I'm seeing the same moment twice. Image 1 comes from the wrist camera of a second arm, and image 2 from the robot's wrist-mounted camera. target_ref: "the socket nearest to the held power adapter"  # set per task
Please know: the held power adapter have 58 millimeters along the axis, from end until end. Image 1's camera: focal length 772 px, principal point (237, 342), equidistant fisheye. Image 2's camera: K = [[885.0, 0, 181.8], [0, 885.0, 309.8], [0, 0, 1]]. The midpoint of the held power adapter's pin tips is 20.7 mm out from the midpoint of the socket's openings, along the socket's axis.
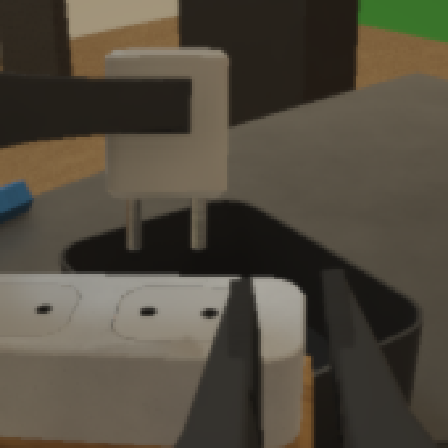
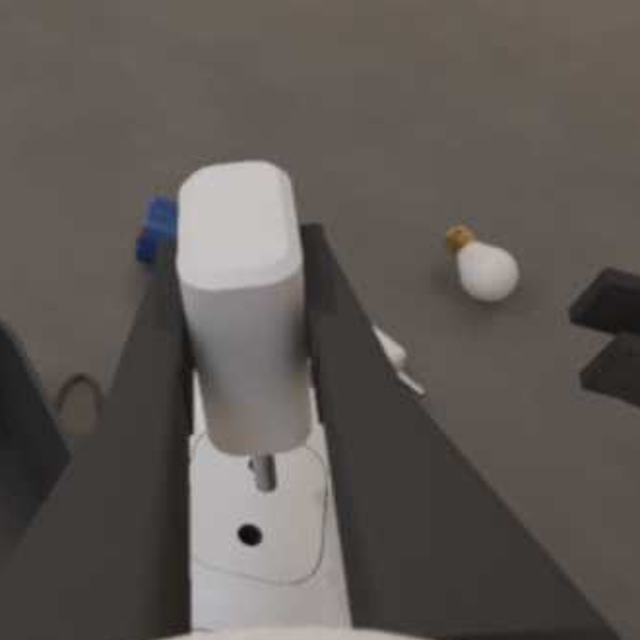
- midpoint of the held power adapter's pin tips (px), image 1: (166, 249)
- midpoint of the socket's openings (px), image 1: (178, 312)
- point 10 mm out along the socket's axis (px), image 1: (176, 284)
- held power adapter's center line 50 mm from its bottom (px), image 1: (166, 78)
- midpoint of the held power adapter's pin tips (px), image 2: (263, 449)
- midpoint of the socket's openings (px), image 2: (255, 499)
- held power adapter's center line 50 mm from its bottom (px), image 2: (240, 251)
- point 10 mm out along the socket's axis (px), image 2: (264, 472)
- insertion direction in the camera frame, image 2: [-0.15, 0.72, 0.68]
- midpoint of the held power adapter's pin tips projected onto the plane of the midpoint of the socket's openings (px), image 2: (244, 507)
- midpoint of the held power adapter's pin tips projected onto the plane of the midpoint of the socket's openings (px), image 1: (170, 308)

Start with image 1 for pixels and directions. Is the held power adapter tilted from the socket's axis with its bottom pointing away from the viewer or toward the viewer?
toward

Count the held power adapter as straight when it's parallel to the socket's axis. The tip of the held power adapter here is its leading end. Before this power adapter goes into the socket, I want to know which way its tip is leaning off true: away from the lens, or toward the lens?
Toward the lens

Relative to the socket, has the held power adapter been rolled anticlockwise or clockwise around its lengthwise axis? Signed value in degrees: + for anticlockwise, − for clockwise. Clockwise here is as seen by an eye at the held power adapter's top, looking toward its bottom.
+10

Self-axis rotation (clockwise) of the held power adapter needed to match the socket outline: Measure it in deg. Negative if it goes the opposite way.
+10

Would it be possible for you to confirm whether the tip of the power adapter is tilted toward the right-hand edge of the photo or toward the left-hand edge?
It is tilted toward the left-hand edge.

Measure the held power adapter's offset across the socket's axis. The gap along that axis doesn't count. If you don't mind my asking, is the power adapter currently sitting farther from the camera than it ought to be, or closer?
farther

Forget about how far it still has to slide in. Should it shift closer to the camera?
Yes

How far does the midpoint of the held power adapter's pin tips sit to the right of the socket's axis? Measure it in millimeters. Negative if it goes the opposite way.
-2.4

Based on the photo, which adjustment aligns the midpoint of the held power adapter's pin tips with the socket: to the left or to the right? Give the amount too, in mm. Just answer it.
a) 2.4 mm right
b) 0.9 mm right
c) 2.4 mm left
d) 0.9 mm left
a
